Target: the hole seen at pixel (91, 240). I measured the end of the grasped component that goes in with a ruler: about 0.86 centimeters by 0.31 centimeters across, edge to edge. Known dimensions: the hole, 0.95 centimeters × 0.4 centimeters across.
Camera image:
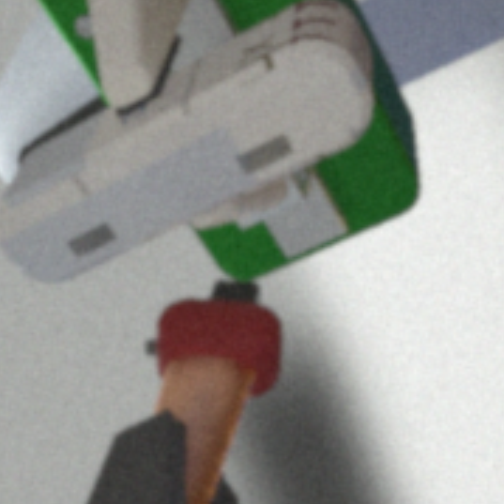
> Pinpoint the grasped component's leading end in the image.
(239, 286)

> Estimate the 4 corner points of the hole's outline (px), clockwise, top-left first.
(65, 242), (106, 221), (118, 238), (77, 258)

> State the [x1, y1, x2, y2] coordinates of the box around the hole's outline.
[65, 221, 118, 258]

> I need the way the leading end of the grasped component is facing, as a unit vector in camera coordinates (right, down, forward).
[0.17, -0.55, 0.82]

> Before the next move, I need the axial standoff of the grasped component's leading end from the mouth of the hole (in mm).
2.6 mm

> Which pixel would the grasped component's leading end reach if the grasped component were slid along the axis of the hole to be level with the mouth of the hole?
(240, 279)

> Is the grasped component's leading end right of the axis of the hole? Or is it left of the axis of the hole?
Right

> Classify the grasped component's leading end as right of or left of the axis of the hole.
Right

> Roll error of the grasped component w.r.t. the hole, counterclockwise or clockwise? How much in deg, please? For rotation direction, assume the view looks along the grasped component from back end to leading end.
Clockwise, 31°

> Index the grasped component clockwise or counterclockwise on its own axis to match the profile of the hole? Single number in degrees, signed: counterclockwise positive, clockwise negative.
+31

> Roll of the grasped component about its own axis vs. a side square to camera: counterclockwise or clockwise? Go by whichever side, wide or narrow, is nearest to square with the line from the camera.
Counterclockwise

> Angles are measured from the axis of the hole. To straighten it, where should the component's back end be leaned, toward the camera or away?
It should be leaned away from the camera.

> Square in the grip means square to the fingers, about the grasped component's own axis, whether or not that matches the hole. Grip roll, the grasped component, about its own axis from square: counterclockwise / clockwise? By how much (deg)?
Clockwise, 31°

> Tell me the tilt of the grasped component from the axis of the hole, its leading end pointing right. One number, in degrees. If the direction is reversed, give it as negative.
+5

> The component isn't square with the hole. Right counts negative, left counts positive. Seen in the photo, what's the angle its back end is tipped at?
5°
